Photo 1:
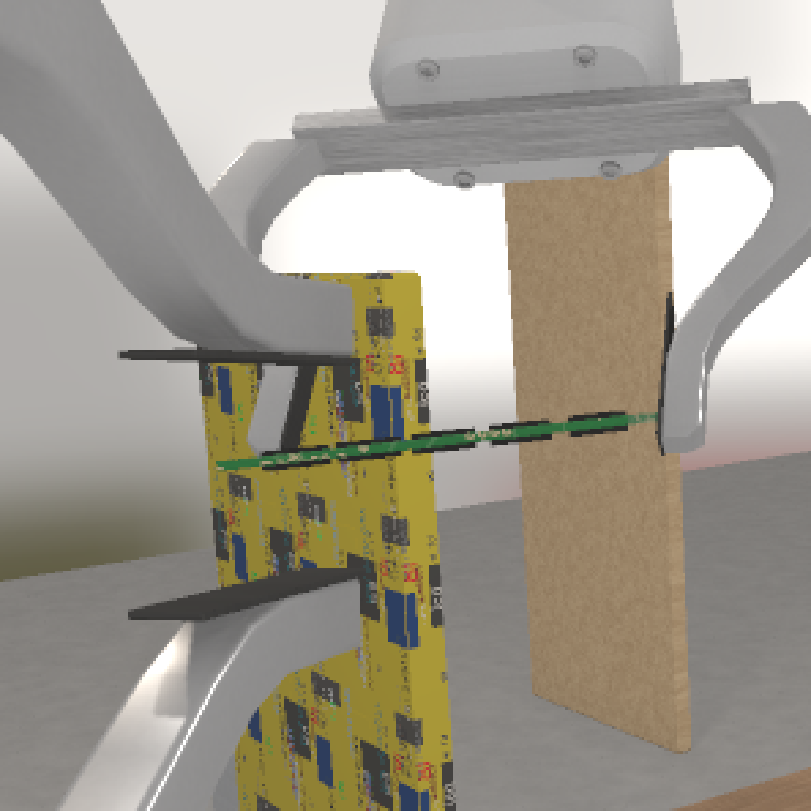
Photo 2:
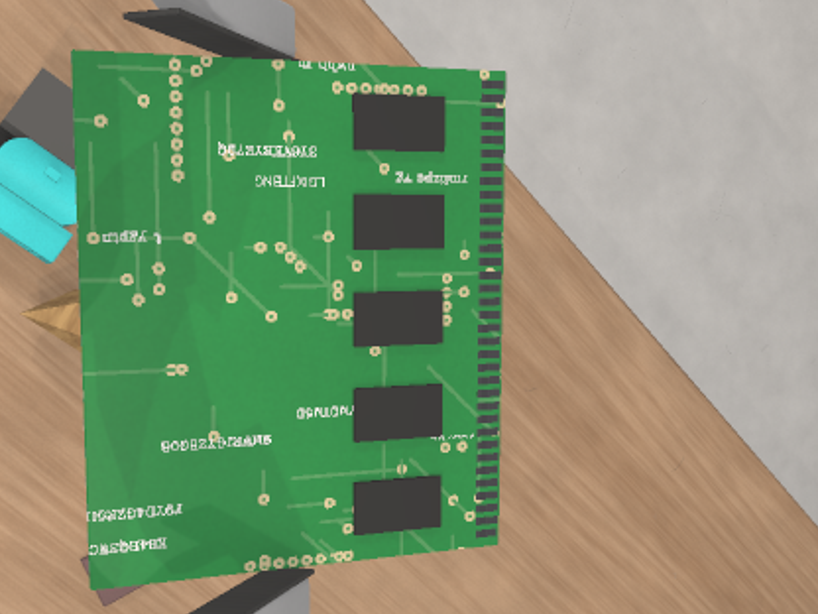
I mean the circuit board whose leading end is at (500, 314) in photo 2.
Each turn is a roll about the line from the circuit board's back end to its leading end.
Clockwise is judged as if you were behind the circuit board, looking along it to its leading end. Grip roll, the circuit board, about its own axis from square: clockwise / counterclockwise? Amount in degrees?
Clockwise, 5°
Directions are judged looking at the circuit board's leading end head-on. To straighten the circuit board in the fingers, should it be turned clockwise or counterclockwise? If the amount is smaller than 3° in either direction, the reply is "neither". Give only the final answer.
Clockwise
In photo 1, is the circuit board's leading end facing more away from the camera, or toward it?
Toward
